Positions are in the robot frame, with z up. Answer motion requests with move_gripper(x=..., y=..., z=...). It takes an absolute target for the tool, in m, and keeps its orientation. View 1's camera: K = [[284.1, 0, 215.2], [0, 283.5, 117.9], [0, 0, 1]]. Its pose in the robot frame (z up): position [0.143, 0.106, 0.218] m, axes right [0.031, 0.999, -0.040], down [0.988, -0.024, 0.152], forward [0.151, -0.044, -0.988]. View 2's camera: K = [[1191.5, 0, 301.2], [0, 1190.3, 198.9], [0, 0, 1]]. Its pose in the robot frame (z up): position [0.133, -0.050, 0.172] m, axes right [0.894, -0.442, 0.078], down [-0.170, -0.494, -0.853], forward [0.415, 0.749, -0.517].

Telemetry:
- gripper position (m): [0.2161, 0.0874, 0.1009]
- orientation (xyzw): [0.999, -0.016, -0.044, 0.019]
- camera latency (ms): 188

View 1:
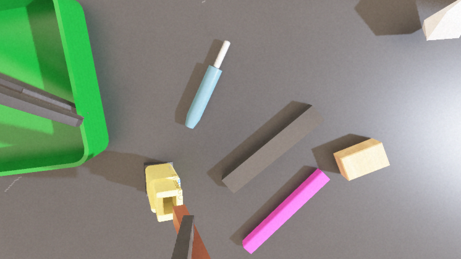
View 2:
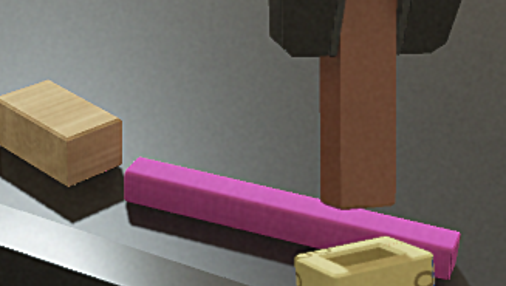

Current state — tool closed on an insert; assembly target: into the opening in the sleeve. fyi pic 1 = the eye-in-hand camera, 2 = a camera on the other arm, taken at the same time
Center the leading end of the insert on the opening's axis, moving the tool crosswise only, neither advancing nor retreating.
move_gripper(x=0.2146, y=0.0844, z=0.1021)
